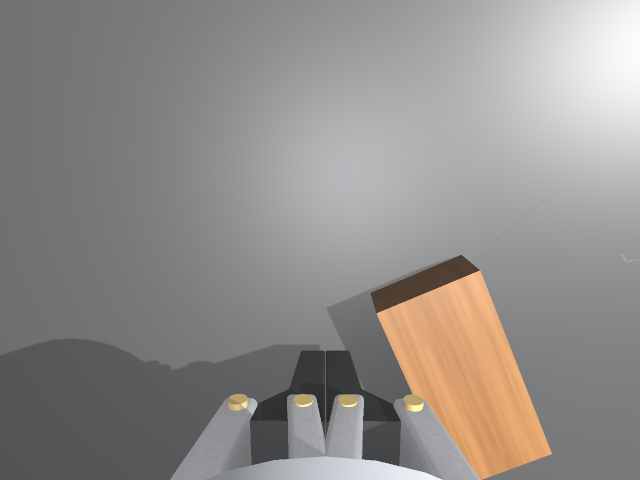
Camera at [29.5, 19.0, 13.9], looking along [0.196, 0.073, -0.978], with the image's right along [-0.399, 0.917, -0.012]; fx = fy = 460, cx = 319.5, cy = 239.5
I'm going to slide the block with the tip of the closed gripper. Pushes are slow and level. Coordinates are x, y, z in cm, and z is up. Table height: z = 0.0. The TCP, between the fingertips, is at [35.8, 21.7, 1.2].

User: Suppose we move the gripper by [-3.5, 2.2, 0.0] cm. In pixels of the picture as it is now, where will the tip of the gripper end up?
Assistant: [442, 300]

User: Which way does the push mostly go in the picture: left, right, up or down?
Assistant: right

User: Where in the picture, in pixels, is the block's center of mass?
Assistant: [458, 370]

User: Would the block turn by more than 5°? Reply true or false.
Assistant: true
